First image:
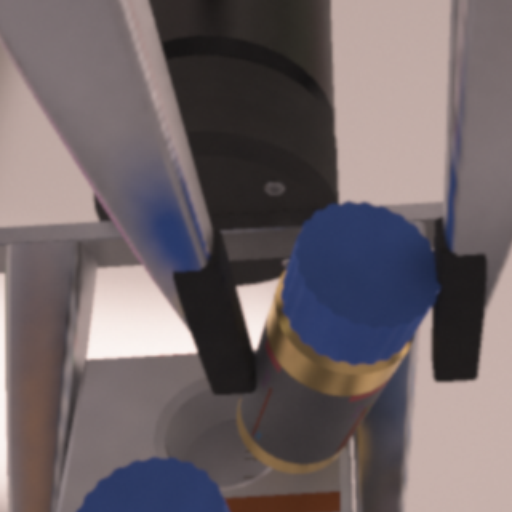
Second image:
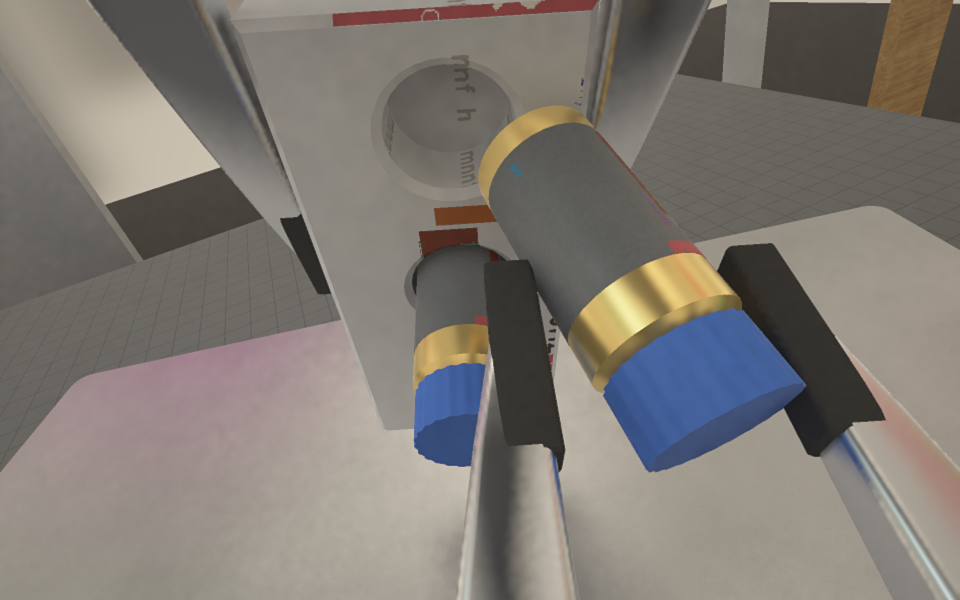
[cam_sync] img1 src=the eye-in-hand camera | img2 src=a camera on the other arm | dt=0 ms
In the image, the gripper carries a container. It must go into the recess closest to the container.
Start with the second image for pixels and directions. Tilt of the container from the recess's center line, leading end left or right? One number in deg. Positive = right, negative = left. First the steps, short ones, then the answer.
Leading end at (531, 156)
50 mm back along its center line: (673, 359)
If it were straight, that would be at (576, 357)
The difference has a component of 107.8 px right
At about 7.06 px/mm, that's 107.8 / 7.06 = 15.3 mm
Its rear end leans asin(15.3 / 50) = 18° that way, so its leading end points left
Answer: -18

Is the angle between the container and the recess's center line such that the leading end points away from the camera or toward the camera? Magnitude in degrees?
Toward, 9°

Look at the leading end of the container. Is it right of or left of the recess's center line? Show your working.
Leading end at (531, 156), recess at (449, 137)
Gap along the axis ≈ 4.8 mm
Pushed straight in, it lands at (529, 144)
Its miss has a component of 77.9 px right
Scale that way ≈ 4.84 px/mm
Offset = 77.9 / 4.84 = 16.1 mm
Answer: Right

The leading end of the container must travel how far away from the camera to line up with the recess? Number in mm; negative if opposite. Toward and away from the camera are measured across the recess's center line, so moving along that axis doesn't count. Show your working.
The second image: leading end at (531, 156), recess at (449, 137)
The first image: leading end at (292, 424), recess at (223, 429)
Let g be the gap along the axis, d the offset away from the second image's camera, and s the offset to the right in the second image
s ≈ 16.1 mm
In the second image it looks 3.9 mm out along the axis: 0.5 g + 0.86 d - 0.13 s = 3.9
In the first image it looks -4.1 mm out along the axis: 0.56 g - 0.8 d - 0.22 s = -4.1
Solving: g = 4.9 mm, d = 4.1 mm
Answer: -4.1
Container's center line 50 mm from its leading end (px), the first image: (350, 303)
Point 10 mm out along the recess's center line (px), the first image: (214, 405)
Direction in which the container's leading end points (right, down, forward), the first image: [-0.29, 0.42, 0.86]
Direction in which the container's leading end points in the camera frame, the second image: [-0.37, -0.76, 0.53]
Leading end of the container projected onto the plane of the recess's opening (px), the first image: (295, 435)
